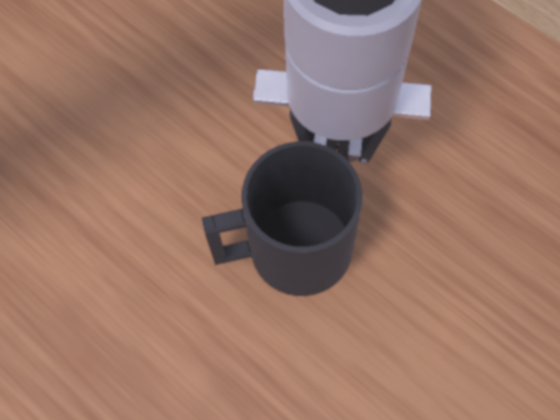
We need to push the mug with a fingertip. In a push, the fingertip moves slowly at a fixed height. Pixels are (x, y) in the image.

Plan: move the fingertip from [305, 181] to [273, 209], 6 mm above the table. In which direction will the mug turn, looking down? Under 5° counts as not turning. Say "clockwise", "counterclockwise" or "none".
counterclockwise
